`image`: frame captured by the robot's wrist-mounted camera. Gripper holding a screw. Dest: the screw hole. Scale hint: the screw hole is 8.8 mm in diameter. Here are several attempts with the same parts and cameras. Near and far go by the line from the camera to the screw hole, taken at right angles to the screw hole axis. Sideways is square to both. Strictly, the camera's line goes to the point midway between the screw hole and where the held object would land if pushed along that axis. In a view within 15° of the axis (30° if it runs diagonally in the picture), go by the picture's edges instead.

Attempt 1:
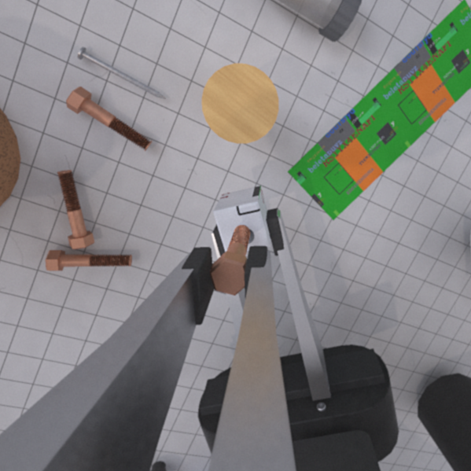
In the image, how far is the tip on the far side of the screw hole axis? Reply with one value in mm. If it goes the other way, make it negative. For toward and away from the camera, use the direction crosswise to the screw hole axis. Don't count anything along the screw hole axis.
-3

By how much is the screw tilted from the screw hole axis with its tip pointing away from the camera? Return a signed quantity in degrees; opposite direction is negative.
4
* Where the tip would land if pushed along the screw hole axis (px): [242, 230]
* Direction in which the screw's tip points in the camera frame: [-0.01, -0.23, 0.97]

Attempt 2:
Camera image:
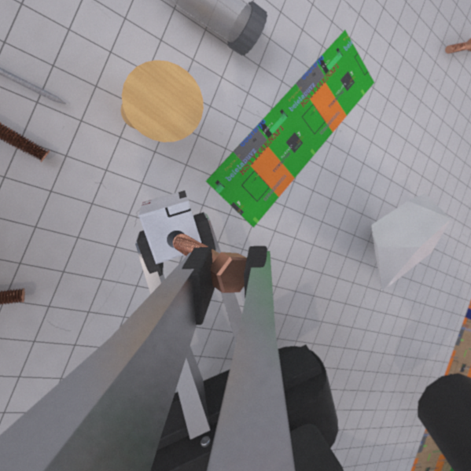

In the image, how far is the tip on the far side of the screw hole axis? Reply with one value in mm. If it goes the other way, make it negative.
0

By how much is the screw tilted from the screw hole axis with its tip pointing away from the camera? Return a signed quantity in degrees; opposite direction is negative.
0
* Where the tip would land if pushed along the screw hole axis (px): [180, 239]
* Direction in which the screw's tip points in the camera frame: [-0.62, -0.14, 0.77]

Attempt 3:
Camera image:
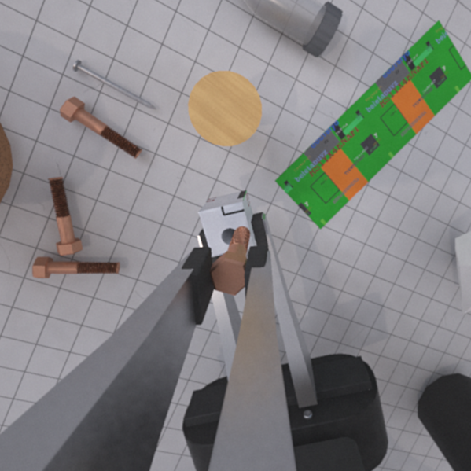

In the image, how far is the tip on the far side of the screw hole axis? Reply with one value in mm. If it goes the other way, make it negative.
-6

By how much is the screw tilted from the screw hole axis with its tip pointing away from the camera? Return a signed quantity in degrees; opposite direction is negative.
1
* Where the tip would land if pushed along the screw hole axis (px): [243, 229]
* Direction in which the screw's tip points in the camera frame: [-0.01, -0.21, 0.98]

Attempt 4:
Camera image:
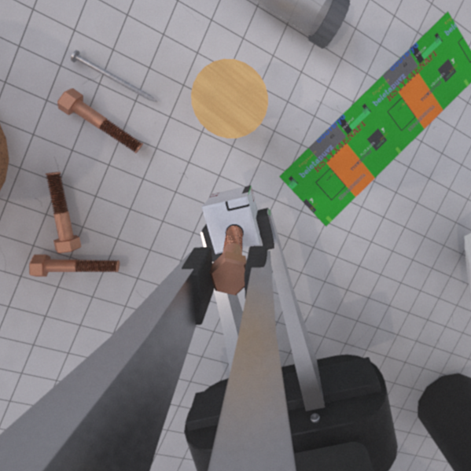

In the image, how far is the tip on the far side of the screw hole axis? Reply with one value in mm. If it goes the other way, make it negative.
0

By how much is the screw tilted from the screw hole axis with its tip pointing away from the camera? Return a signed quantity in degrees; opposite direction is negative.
2
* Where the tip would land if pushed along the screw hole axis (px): [234, 232]
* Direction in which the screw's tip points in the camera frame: [-0.10, -0.22, 0.97]

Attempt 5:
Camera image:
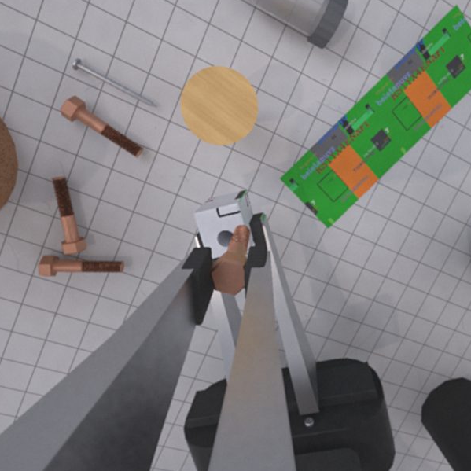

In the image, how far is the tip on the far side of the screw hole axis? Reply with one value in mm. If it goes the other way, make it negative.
-7

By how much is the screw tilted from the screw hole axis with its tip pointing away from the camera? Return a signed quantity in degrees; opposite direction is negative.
3
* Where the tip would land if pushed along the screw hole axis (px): [242, 232]
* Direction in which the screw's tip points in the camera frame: [-0.01, -0.23, 0.97]
